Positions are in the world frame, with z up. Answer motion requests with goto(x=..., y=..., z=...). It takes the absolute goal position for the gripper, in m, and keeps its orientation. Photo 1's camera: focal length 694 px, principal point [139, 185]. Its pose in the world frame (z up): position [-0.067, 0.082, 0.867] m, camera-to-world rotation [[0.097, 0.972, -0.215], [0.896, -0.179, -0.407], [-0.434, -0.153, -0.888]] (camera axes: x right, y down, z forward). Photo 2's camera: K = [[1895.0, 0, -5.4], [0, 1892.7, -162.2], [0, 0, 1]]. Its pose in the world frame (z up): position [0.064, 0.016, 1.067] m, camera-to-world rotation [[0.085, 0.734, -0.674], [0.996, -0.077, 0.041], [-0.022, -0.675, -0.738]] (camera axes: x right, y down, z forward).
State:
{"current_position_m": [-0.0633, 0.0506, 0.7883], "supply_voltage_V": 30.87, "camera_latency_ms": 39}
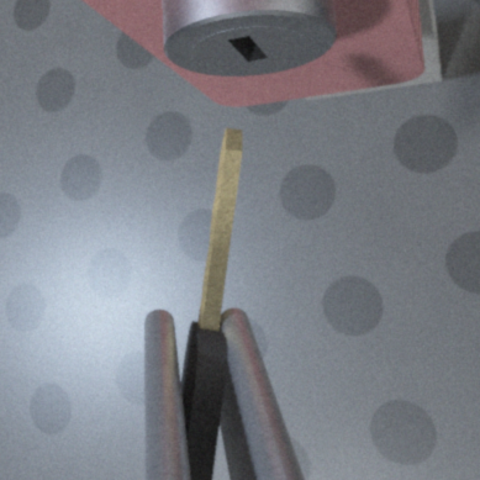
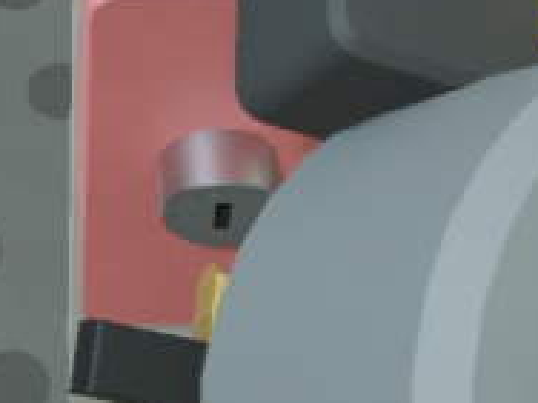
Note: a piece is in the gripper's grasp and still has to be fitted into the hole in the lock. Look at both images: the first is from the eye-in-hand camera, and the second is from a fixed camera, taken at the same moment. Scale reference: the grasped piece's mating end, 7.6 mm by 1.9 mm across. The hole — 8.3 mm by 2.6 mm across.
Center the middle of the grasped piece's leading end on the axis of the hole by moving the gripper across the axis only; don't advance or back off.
goto(x=-0.0631, y=0.0529, z=0.7882)
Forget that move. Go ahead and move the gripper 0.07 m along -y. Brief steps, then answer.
Now at [-0.0633, 0.0506, 0.7883]
Move by [0.0000, -0.0700, 0.0000]
x: -0.0633 + 0.0000 = -0.0633
y: 0.0506 - 0.0700 = -0.0194
z: 0.7883 + 0.0000 = 0.7883
Final answer: goto(x=-0.0633, y=-0.0194, z=0.7883)
